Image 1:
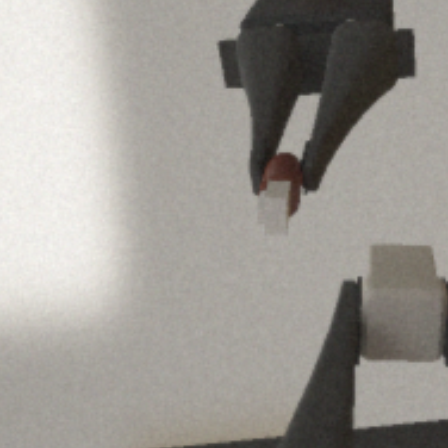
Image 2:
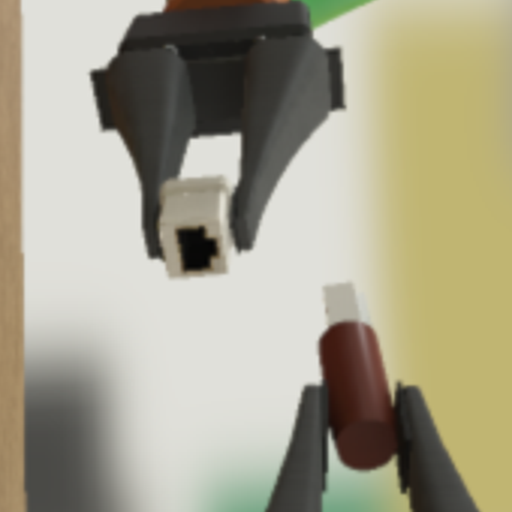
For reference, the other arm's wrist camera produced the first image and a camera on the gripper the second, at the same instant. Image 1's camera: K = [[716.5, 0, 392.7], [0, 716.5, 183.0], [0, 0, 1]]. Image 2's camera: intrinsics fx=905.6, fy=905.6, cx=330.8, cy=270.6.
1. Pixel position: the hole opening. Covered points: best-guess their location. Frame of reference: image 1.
(398,272)

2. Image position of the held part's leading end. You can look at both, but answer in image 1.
(275,216)

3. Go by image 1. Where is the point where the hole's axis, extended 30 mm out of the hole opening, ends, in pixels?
(394,218)

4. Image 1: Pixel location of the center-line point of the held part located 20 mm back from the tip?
(280,192)

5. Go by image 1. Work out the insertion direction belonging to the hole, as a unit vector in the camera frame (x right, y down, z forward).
[0.04, 0.40, -0.91]

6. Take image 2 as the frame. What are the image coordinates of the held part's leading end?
(340,304)

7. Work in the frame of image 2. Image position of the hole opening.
(194,249)

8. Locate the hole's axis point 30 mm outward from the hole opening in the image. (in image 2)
(184,312)

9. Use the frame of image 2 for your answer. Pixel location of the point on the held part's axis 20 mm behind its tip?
(351,362)

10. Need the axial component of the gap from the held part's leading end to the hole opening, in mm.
31 mm

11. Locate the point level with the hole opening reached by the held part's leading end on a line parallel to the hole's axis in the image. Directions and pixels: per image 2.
(331,239)

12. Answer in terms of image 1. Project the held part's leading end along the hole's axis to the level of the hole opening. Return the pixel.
(261,273)

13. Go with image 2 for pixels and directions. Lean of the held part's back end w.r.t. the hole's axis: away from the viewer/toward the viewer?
away

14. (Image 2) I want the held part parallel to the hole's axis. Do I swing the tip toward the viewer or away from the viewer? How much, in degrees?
away, 5 degrees

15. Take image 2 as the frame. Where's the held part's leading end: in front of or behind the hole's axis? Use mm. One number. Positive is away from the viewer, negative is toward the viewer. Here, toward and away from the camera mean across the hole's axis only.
-3

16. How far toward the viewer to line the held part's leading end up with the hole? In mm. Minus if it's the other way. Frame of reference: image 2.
-3
